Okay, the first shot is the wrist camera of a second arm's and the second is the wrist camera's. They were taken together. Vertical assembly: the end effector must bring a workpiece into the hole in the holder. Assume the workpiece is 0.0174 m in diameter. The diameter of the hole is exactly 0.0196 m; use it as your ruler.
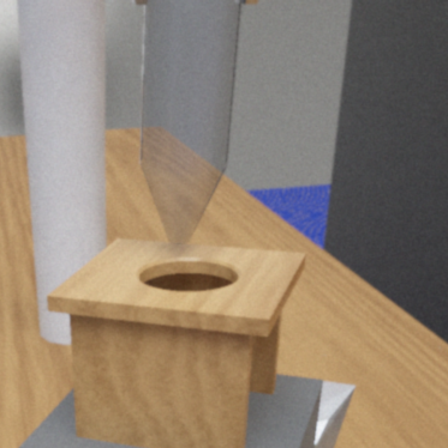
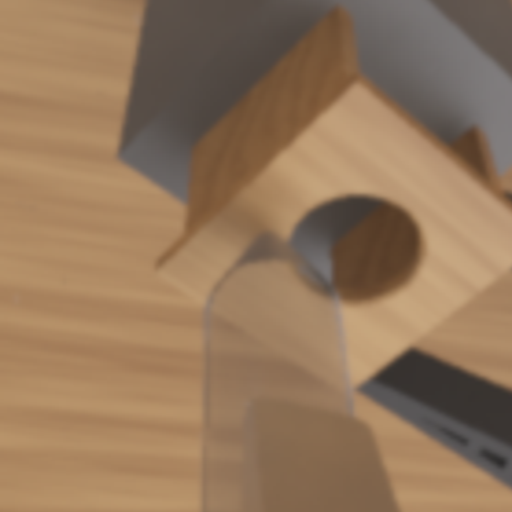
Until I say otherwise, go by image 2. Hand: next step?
Move the workpiece 12.1 mm to the right and 4.4 mm away from the viewer. Then guide it straight in.
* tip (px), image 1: (178, 241)
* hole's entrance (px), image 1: (188, 273)
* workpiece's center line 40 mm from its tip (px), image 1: (191, 23)
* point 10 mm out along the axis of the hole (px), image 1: (189, 222)
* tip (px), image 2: (269, 244)
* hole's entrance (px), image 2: (355, 252)
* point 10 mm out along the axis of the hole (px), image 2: (359, 296)
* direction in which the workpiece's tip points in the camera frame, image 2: [-0.10, -0.65, 0.76]
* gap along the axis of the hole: 2.8 mm
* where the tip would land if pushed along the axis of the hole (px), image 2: (269, 232)
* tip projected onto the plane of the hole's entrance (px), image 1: (178, 253)
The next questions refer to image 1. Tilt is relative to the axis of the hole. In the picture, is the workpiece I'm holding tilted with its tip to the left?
Yes
